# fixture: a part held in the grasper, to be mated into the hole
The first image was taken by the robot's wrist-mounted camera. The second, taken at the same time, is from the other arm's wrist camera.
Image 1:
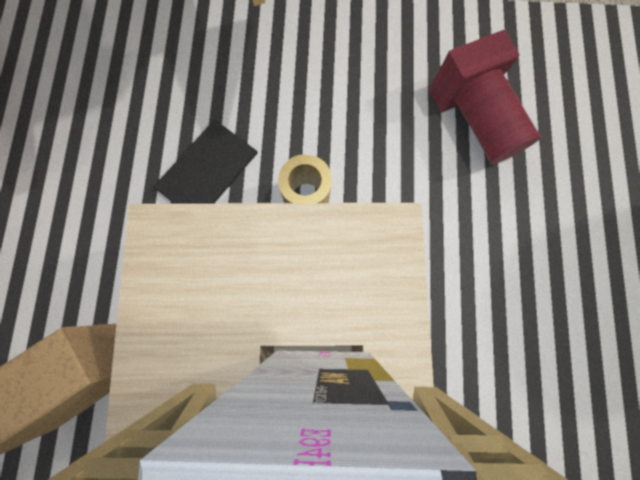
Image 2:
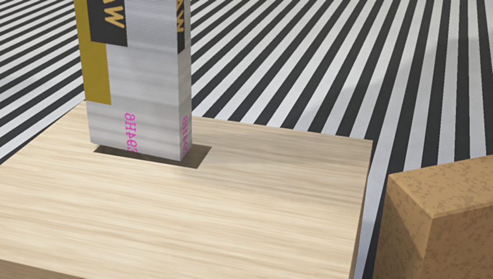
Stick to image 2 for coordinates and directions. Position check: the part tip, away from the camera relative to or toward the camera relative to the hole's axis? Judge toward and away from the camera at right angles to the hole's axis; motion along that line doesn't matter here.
away
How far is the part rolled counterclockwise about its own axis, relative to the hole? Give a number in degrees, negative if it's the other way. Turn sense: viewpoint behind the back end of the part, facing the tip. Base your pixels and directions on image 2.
-1
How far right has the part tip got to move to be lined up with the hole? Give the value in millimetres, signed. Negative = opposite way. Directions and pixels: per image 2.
+2.8
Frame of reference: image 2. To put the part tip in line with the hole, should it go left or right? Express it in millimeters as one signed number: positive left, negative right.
-2.8
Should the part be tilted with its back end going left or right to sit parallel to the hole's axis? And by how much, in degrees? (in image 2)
left, 2°
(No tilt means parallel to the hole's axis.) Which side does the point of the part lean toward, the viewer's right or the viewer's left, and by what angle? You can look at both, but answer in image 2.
The viewer's left, 2°
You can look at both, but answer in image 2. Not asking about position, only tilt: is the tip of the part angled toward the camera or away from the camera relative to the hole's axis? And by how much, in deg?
away, 1°
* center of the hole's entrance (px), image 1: (311, 366)
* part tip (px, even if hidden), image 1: (323, 366)
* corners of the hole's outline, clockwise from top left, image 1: (259, 345), (363, 345), (364, 388), (258, 389)
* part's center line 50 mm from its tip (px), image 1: (315, 428)
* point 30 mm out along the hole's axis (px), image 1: (309, 393)
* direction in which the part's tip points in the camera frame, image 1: [0.04, 0.19, 0.98]
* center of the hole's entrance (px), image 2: (153, 149)
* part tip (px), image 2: (141, 146)
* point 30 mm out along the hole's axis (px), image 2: (142, 37)
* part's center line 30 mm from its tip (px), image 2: (134, 34)
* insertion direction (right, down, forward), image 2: [0.00, 0.87, 0.49]
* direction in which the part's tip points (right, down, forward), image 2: [-0.04, 0.86, 0.50]
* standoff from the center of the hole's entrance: 0.6 mm
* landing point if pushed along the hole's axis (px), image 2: (141, 148)
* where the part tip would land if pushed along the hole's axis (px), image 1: (323, 365)
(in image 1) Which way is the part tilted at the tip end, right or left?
Right
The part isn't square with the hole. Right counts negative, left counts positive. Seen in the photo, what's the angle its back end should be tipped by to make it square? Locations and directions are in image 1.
-2°
